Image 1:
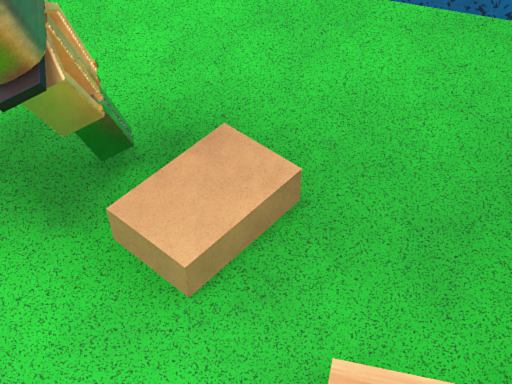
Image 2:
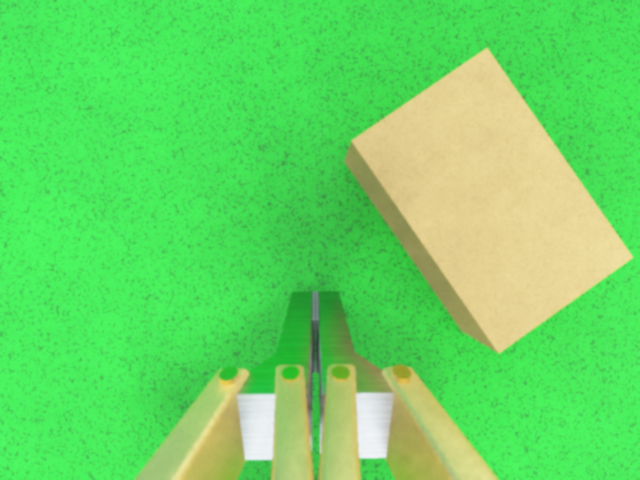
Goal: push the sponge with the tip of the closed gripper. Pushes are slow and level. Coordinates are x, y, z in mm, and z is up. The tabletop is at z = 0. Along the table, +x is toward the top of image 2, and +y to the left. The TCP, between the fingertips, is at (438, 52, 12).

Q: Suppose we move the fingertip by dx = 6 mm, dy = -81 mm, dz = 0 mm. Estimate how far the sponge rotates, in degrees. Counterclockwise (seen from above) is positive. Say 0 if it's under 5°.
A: 31

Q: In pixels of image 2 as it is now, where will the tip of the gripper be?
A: (513, 300)

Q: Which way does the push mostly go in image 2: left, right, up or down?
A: right

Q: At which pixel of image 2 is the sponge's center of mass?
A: (473, 204)

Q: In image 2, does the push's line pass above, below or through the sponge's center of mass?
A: Below it
